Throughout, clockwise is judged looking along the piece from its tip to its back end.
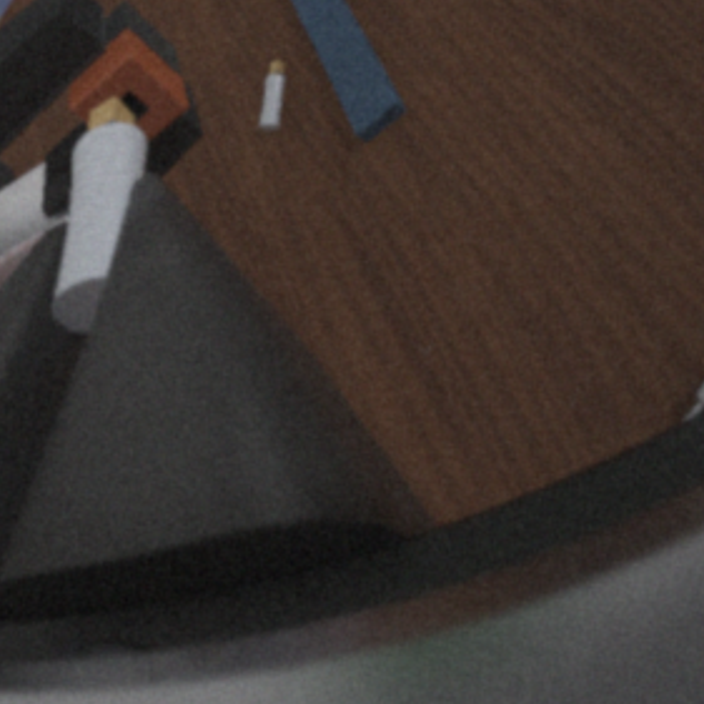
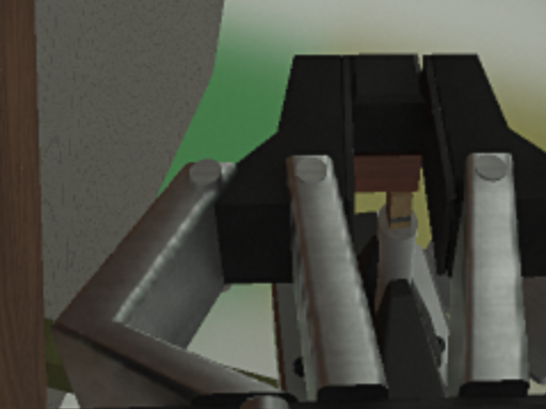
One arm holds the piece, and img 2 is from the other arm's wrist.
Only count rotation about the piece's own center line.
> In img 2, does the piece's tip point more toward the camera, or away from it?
toward
